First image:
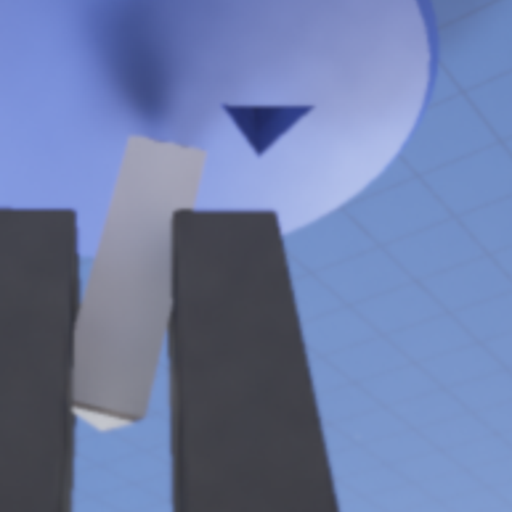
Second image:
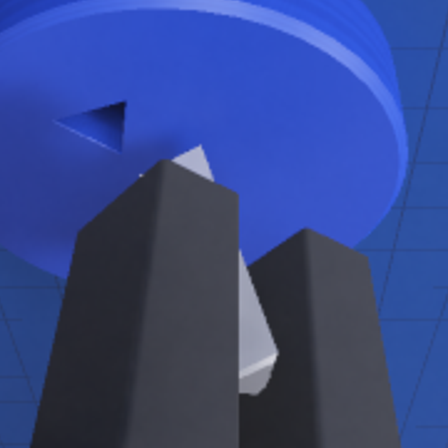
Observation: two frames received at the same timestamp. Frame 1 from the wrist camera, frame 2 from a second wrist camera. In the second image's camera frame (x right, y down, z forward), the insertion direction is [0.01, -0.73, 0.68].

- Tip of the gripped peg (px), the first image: (168, 150)
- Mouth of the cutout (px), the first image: (265, 123)
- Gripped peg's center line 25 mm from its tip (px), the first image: (107, 390)
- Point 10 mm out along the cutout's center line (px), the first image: (274, 202)
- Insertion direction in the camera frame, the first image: [0.01, -0.73, 0.68]
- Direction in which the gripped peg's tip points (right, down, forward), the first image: [0.24, -0.82, 0.52]
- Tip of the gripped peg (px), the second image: (177, 168)
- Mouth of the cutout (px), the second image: (100, 126)
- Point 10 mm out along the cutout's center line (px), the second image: (90, 196)
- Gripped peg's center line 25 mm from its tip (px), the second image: (241, 358)
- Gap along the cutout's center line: 2.3 mm
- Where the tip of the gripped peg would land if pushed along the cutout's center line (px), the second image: (177, 152)
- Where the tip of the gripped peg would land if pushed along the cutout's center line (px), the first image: (168, 134)
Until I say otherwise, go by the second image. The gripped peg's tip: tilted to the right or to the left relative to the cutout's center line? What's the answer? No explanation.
Left
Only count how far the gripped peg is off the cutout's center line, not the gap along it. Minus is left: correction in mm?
-9.2 mm
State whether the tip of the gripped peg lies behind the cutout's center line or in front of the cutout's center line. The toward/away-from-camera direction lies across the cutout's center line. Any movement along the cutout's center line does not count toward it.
Behind
